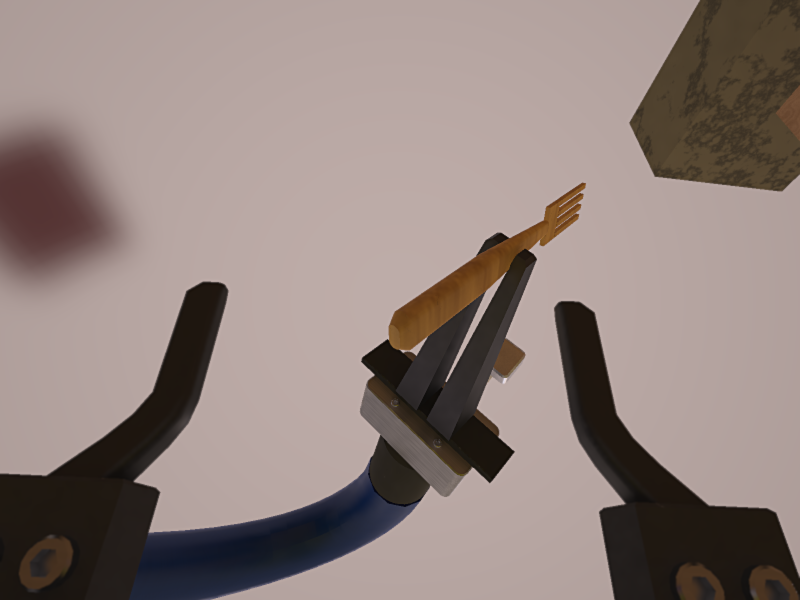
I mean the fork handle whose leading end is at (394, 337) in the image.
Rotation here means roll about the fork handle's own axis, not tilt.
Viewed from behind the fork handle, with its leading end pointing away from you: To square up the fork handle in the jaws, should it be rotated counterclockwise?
Yes
